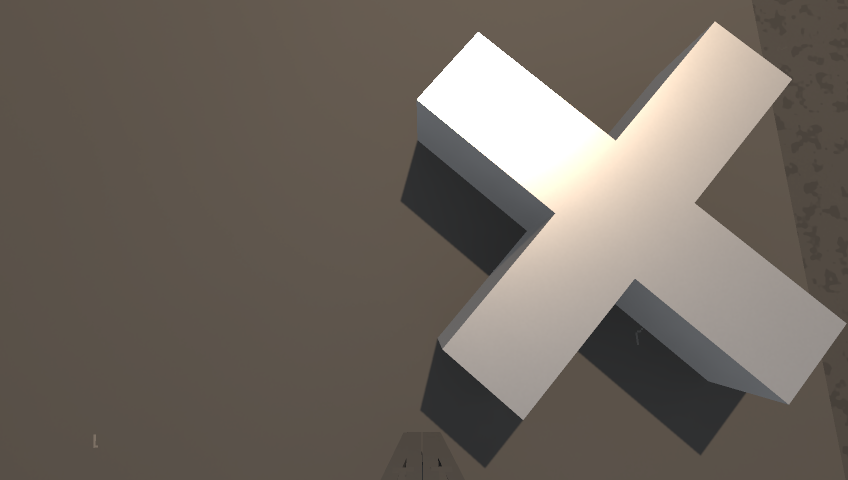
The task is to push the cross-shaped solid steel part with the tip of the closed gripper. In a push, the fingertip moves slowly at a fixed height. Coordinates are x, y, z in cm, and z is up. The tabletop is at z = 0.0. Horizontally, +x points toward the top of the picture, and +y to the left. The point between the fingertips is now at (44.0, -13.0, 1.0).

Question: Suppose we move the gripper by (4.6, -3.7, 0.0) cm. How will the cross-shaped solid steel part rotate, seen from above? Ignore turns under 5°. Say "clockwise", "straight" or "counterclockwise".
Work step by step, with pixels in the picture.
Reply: The push goes from (422, 443) to (569, 252).
In the picture, it goes mostly up.
The center of mass is at (601, 218). Projected to the push's height, it's at (596, 220).
The push's line passes through the center of mass.
Pushing up, through the center of mass, slides it with almost no turn.
Answer: straight
